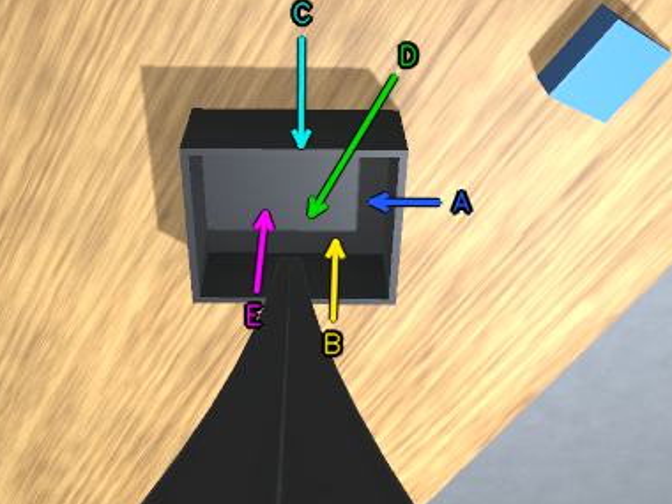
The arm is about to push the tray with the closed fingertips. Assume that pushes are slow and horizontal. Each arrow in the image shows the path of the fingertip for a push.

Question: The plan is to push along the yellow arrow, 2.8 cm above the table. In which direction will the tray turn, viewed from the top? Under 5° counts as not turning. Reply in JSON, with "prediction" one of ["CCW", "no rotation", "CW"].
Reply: {"prediction": "CCW"}
